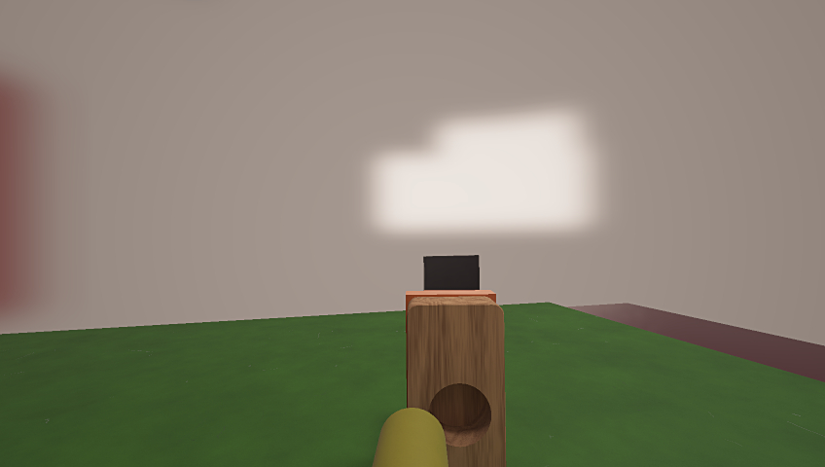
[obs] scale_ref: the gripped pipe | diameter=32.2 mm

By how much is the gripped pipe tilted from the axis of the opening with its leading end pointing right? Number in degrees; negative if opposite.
1
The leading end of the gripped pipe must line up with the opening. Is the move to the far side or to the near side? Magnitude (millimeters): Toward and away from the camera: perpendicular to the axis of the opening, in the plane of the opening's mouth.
Far side, 4.3 mm
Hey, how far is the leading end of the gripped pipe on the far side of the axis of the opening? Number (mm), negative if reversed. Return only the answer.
-4.3
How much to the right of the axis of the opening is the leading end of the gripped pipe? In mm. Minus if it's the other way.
-26.2
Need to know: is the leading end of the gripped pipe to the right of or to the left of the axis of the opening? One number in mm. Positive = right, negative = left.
-26.2
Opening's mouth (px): [459, 415]
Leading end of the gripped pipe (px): [412, 441]
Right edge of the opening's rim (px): [491, 411]
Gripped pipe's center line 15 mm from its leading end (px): [411, 460]
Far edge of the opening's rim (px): [463, 446]
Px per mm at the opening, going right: 1.8
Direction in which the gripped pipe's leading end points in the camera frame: [0.03, 0.05, 1.00]
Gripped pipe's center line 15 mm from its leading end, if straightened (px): [412, 461]
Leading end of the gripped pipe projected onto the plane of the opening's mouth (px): [412, 412]
